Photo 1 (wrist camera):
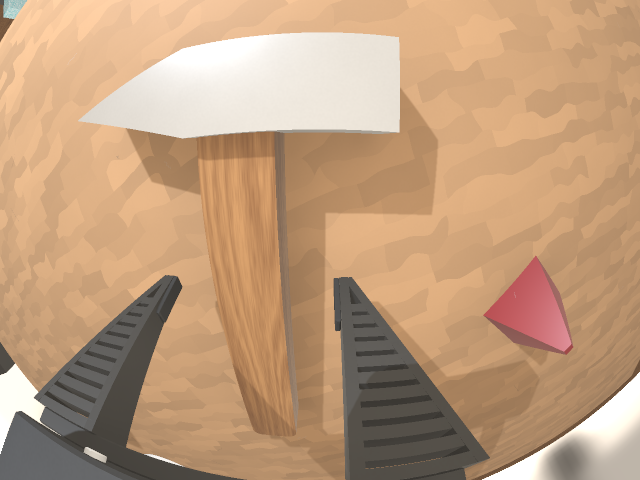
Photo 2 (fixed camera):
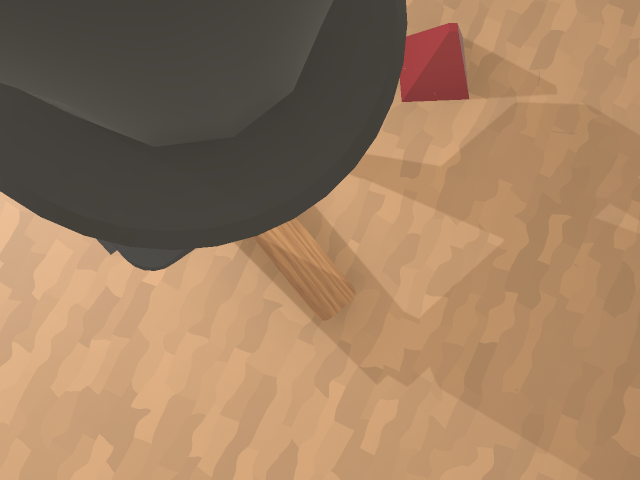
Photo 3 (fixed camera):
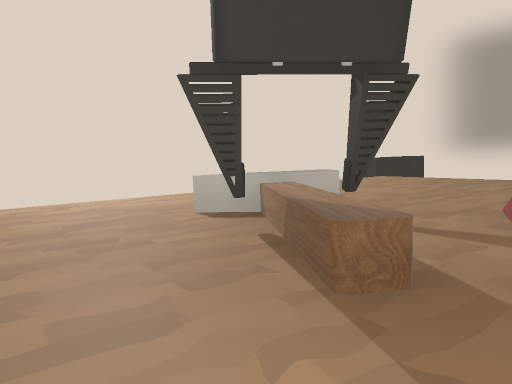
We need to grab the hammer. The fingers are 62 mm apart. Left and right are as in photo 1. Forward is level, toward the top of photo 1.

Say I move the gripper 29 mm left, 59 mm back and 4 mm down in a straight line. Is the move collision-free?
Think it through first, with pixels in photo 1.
Path of the gripper's tip: (251, 283) to (216, 373)
Height above the table: 19 mm to 15 mm
After 45 mm, a finger hits the hammer at (287, 353).
Answer: No
